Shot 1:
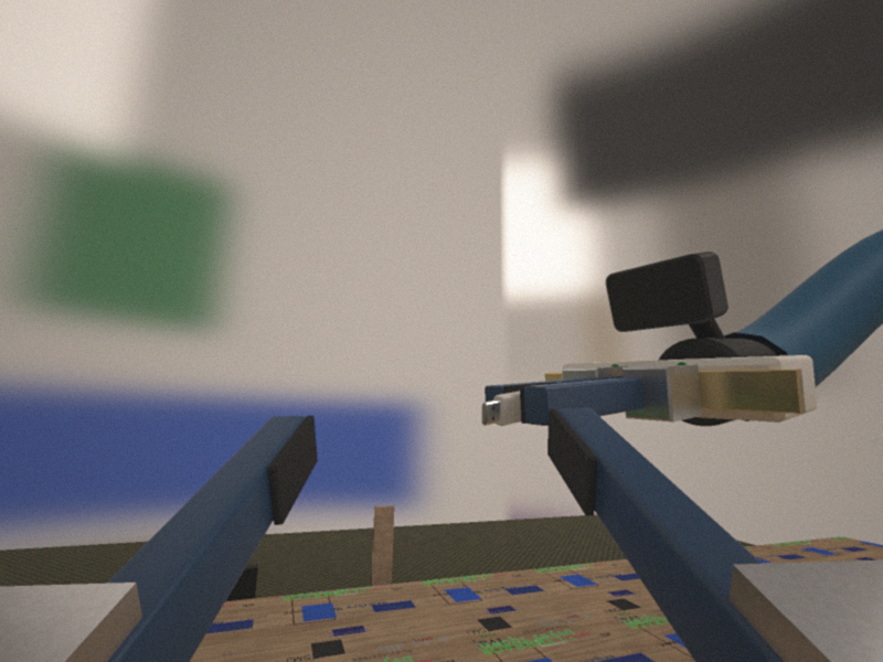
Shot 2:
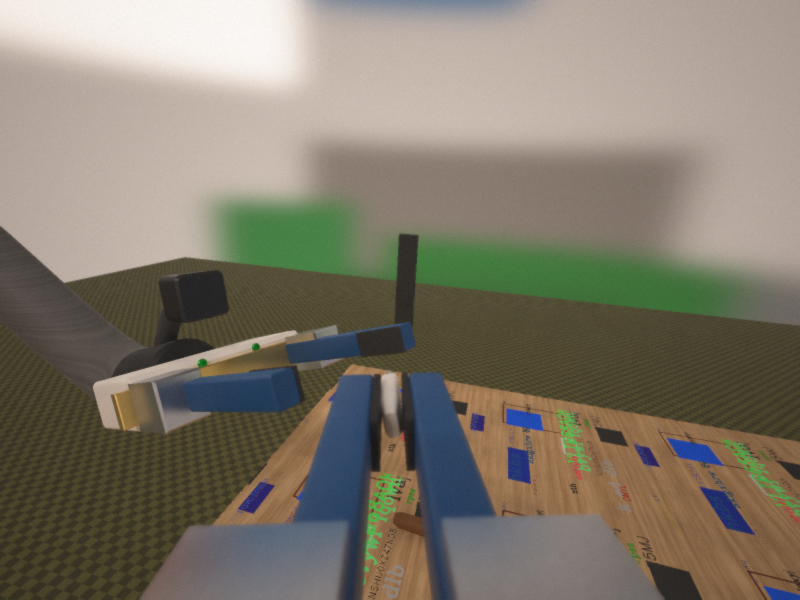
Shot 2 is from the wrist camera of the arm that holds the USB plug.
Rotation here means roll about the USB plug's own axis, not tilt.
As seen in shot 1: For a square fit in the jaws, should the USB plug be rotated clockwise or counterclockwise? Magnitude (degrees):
8.5° counterclockwise
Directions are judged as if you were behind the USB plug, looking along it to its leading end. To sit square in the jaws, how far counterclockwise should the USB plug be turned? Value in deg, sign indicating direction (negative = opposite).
-8.5
